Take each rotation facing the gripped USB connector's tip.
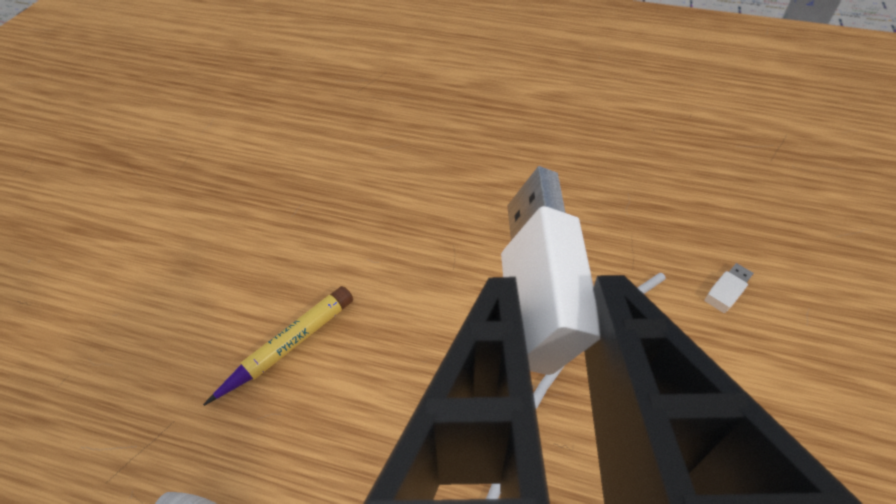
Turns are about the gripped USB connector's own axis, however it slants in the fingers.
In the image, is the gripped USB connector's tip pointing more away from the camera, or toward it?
Away

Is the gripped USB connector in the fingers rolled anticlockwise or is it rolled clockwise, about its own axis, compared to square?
Anticlockwise
